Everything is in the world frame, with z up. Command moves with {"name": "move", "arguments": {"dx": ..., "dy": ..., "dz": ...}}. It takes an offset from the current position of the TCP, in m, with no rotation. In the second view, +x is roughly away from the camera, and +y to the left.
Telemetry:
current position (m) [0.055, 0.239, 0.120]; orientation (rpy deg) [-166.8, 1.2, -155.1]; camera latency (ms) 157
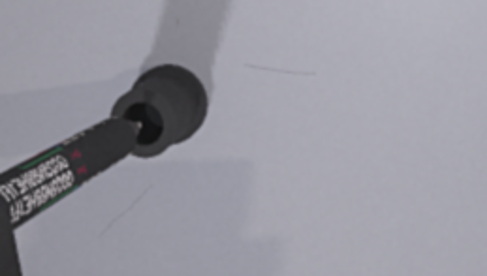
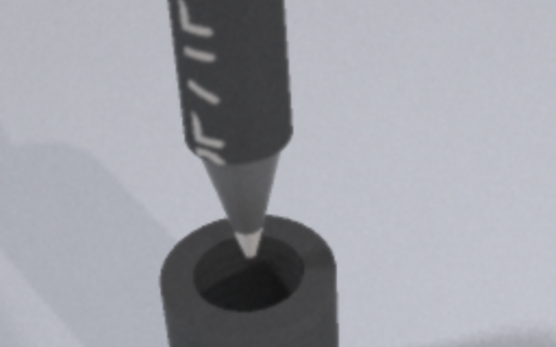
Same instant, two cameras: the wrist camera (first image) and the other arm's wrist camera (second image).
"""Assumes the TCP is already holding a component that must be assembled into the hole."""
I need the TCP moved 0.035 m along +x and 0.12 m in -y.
{"name": "move", "arguments": {"dx": 0.035, "dy": -0.120, "dz": 0.000}}
